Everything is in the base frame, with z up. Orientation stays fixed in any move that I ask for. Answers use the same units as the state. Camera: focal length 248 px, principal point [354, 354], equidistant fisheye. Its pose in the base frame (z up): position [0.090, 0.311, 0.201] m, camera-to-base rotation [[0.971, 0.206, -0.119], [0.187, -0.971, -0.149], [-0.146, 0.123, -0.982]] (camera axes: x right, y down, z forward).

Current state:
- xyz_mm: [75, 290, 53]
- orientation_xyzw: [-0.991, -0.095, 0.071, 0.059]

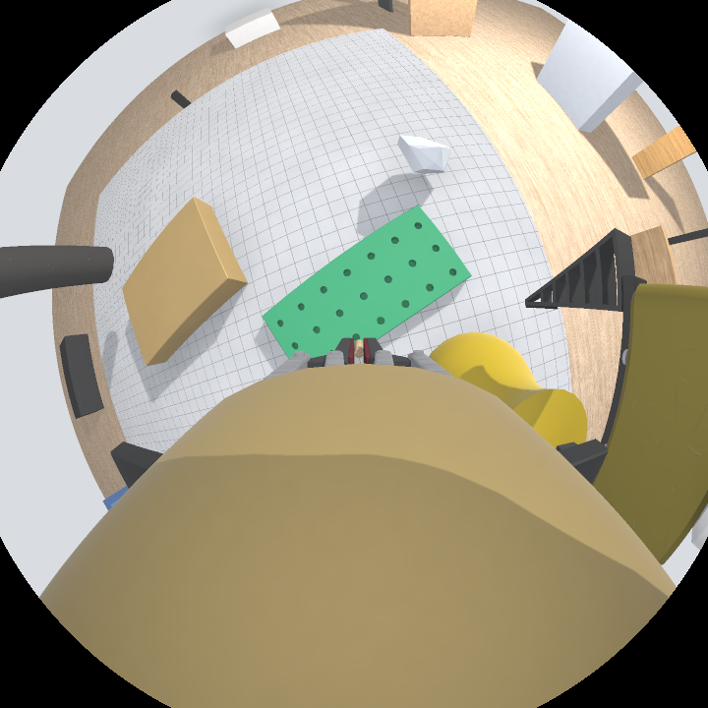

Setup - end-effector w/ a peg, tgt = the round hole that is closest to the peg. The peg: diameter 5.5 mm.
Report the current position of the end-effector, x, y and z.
[75, 290, 53]
